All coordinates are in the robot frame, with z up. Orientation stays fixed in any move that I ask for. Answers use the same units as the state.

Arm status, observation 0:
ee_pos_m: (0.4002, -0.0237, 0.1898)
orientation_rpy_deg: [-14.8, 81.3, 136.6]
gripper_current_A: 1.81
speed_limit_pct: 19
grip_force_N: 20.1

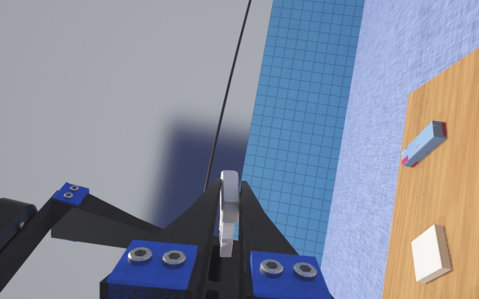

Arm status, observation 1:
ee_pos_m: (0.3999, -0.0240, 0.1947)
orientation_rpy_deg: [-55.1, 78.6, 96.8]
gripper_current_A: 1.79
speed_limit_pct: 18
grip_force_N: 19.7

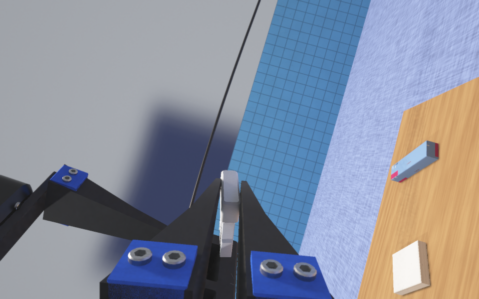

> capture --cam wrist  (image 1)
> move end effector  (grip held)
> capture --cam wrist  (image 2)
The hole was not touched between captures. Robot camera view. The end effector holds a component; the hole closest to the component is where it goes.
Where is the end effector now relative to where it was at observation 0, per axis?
(-0.0003, -0.0003, 0.0049)
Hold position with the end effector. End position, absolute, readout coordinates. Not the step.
(0.3999, -0.0240, 0.1947)
